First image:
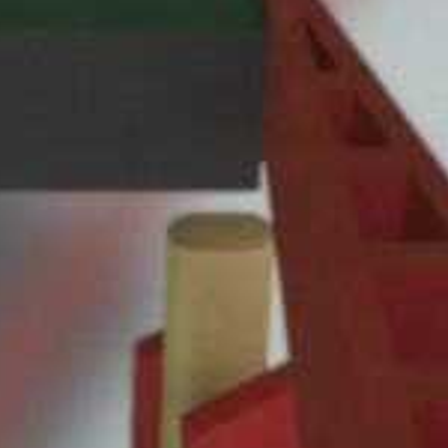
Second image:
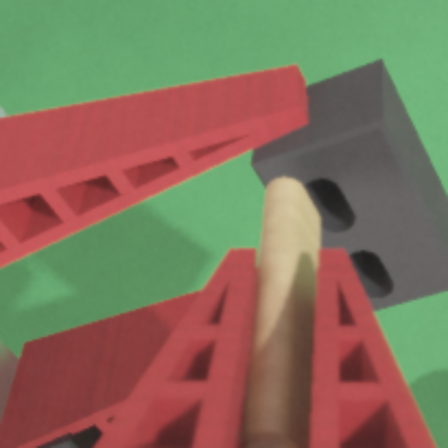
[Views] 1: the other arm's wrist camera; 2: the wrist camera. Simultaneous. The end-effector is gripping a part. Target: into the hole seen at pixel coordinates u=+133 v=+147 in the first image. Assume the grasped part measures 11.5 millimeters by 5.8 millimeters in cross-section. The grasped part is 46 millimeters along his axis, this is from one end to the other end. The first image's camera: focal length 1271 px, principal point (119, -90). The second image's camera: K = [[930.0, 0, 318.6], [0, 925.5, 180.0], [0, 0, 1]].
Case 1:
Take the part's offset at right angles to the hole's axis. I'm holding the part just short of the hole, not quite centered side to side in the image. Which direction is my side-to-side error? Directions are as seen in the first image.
Rightward.
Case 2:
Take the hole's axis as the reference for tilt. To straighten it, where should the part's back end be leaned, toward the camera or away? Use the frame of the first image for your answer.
It should be leaned toward the camera.
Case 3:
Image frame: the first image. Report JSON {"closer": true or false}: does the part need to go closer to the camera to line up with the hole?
{"closer": false}
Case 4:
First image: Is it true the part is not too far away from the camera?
Yes
